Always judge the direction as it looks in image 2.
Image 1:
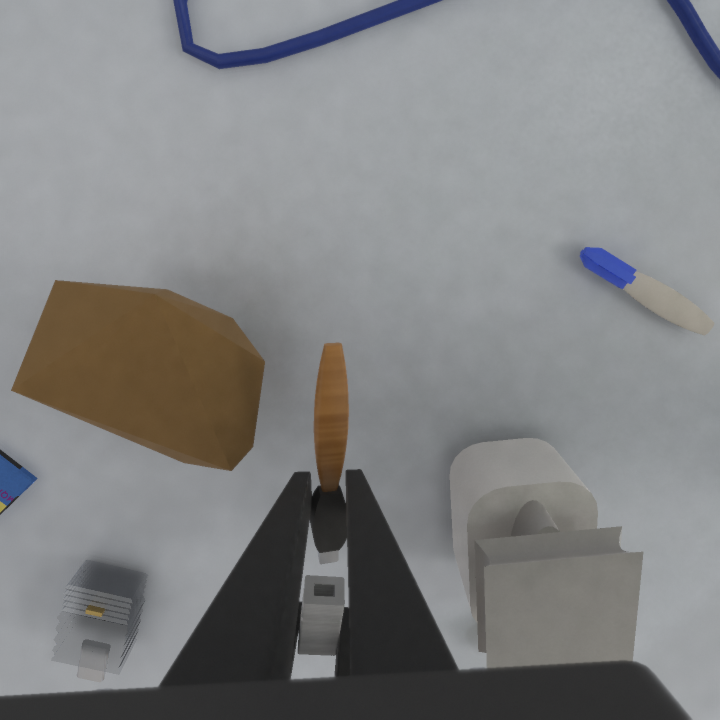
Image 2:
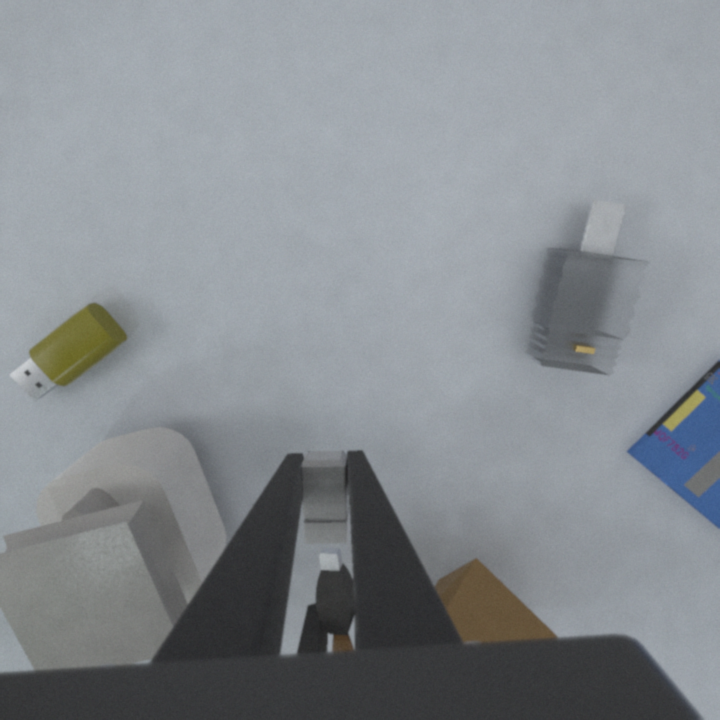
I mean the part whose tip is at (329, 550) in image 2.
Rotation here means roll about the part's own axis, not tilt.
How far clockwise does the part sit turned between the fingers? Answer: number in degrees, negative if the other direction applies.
11
